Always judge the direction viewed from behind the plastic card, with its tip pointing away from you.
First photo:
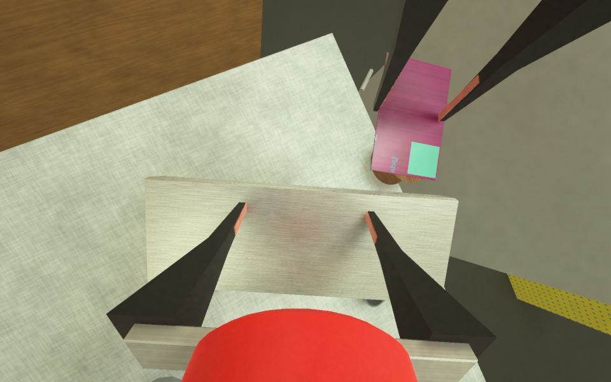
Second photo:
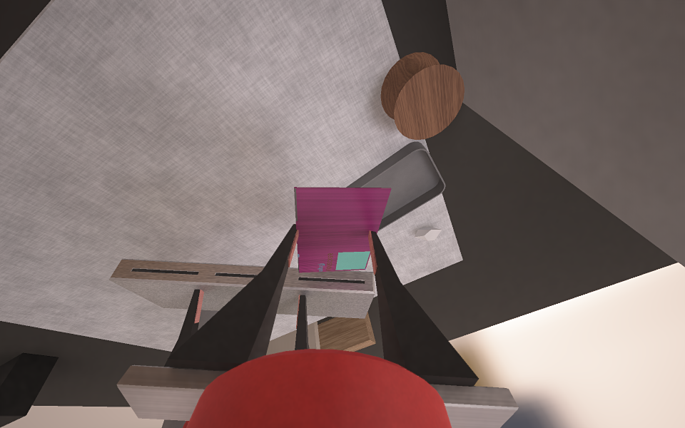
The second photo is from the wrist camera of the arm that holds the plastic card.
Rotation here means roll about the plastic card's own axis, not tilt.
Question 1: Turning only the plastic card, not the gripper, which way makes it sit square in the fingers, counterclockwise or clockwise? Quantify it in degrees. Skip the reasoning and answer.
8 deg clockwise
